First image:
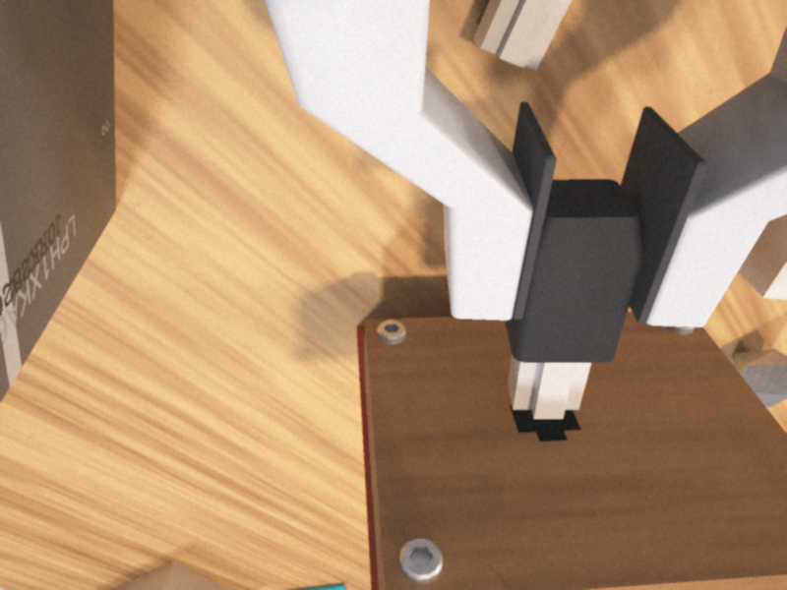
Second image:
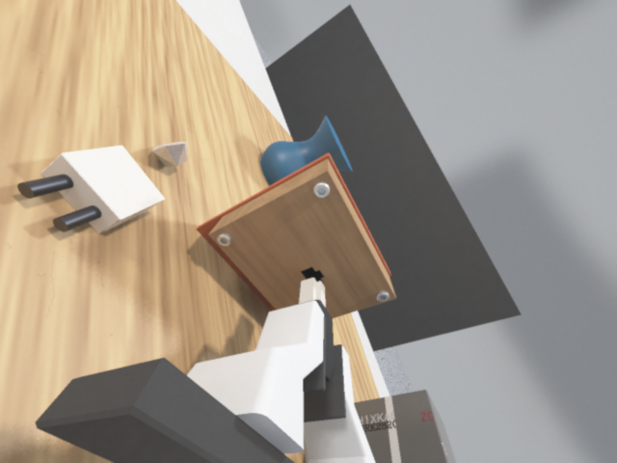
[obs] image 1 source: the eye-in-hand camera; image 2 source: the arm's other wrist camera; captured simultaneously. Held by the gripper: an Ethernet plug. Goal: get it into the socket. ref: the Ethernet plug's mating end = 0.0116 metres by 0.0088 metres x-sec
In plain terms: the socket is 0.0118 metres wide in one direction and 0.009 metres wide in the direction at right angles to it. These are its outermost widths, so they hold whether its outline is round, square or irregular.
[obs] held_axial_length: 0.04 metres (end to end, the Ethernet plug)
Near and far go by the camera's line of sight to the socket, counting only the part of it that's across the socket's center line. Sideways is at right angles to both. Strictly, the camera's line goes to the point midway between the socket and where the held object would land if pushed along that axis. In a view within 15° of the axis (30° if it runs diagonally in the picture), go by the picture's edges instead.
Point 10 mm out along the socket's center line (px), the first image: (555, 379)
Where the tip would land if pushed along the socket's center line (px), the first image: (536, 415)
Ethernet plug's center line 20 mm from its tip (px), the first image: (559, 310)
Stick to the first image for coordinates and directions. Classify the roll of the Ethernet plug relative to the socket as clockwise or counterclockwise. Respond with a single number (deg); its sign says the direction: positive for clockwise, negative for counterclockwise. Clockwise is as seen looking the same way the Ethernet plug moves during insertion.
6
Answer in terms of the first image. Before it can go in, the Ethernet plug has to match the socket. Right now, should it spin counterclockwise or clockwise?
counterclockwise
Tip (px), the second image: (312, 286)
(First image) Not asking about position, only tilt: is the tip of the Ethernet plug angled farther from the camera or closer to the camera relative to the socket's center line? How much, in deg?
1 degree farther
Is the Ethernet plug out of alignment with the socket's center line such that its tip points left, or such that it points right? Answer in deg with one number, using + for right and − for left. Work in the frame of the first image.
3
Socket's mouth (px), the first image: (544, 416)
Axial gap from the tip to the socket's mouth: 5.3 mm
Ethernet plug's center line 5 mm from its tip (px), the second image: (312, 294)
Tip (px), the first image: (542, 396)
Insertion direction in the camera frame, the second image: [0.07, -0.52, 0.85]
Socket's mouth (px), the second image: (312, 277)
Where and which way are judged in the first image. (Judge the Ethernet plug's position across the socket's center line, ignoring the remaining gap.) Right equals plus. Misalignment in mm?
-1.4 mm
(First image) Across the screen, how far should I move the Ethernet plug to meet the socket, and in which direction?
1.4 mm to the right
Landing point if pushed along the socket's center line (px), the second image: (313, 279)
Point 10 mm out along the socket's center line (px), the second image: (311, 292)
